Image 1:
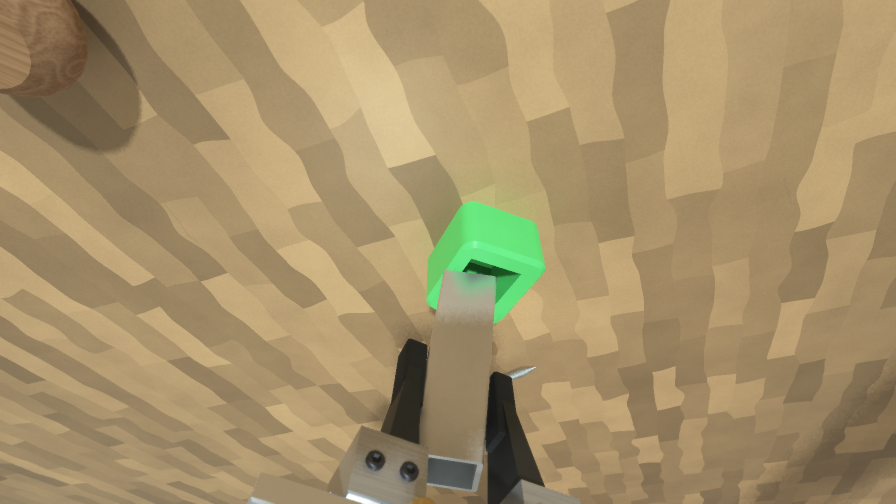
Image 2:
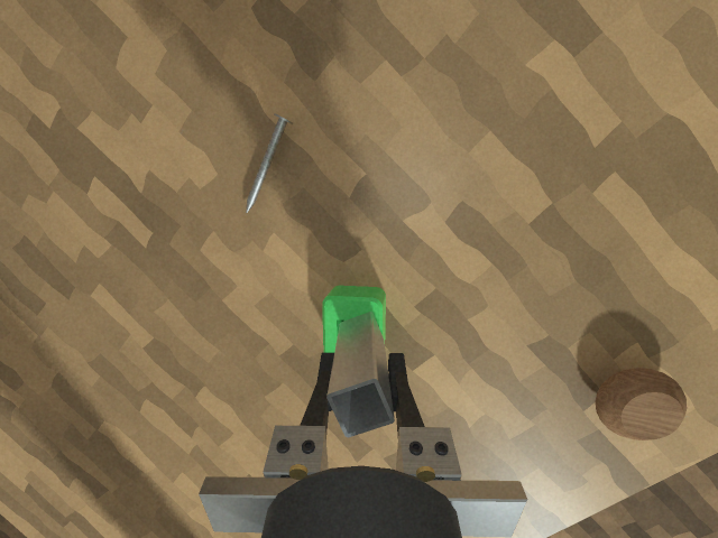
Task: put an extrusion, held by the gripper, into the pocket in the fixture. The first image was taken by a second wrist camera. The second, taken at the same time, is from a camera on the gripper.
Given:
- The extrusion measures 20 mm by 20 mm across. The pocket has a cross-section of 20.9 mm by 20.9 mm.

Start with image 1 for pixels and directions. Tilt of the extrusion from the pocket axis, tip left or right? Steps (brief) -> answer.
Tip at (468, 291)
50 mm back along its center line: (452, 410)
If it were straight, that would be at (473, 416)
The difference has a component of 20.6 px left
At about 3.24 px/mm, that's 20.6 / 3.24 = 6.4 mm
Its rear end leans asin(6.4 / 50) = 7° that way, so its tip points right
So: Right

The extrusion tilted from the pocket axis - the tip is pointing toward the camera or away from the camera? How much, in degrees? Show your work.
If it were straight, the extrusion would be seen about 51° from end-on
It's seen about 47° from end-on
Its rear end leans 51 - 47 = 4° toward the camera, so its tip points away from the camera
So: Away, 4°

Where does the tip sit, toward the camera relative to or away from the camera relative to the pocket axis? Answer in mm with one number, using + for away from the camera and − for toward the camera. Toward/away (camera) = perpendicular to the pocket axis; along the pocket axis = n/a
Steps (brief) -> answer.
Image 1: tip at (468, 291), pocket at (483, 283)
Image 2: tip at (361, 332), pocket at (354, 337)
Let g be the gap along the axis, d the offset away from image 1's camera, and s the offset to the right in image 1
s ≈ -6.1 mm
In image 1 it looks 2.6 mm out along the axis: 0.76 g + 0.64 d + 0.01 s = 2.6
In image 2 it looks -4.4 mm out along the axis: 0.44 g - 0.58 d + 0.68 s = -4.4
Solving: g = 1.9 mm, d = 1.9 mm
So: 1.9

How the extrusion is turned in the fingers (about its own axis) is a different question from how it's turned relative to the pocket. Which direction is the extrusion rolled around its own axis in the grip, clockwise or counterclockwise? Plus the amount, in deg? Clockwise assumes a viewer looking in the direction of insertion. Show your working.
Across its tip, its midline runs from (442, 287) to (494, 294)
Square in the fingers, that would run from (444, 281) to (491, 300)
So it's rolled about 22° counterclockwise
So: Counterclockwise, 22°

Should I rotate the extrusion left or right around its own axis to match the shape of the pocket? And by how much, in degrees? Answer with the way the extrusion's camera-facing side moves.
Right, 22°

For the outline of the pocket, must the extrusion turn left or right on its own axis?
Right

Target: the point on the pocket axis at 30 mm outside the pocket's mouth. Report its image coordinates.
(488, 350)

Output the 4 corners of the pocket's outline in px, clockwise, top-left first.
(471, 258), (521, 274), (494, 305), (447, 292)

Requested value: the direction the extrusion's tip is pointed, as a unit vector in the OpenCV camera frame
[0.13, -0.67, 0.73]

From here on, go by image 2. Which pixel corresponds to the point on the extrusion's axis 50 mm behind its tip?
(361, 380)

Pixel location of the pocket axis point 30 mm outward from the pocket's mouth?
(344, 363)

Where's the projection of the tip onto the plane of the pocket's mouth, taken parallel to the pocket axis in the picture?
(362, 331)

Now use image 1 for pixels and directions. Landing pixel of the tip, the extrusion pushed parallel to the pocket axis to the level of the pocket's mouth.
(467, 287)
